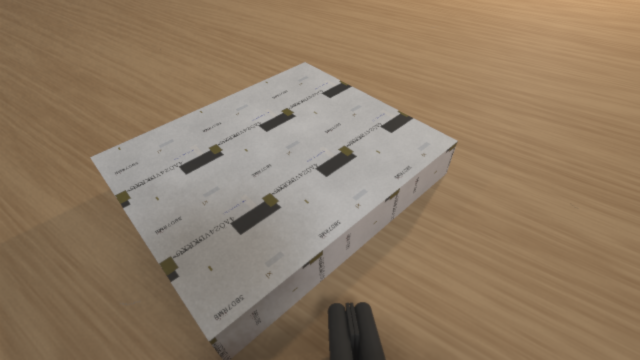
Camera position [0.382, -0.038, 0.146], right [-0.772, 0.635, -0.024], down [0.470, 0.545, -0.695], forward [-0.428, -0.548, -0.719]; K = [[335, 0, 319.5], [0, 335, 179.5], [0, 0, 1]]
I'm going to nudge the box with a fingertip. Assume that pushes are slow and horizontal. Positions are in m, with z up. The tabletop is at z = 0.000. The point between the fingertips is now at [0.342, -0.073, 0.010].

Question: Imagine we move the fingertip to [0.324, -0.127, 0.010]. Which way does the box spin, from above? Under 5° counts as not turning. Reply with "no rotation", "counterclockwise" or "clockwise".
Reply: no rotation

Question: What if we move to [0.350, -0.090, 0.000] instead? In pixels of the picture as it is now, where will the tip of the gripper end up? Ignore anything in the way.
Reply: [309, 311]

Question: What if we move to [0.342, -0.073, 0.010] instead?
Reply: [350, 322]
